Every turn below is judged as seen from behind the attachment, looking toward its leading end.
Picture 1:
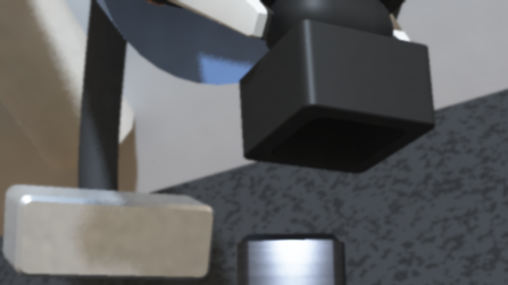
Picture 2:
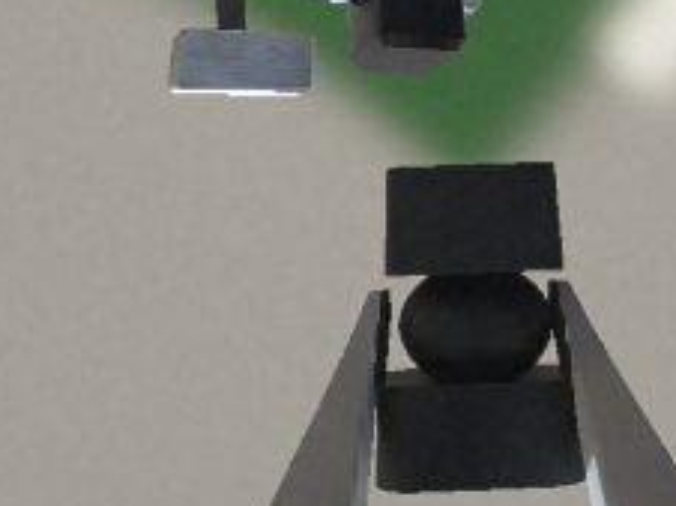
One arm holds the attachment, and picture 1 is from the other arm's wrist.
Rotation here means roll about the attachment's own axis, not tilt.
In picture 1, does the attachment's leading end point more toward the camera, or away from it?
toward

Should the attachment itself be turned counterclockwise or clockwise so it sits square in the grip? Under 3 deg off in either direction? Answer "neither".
neither

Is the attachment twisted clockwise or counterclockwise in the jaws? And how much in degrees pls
0 deg
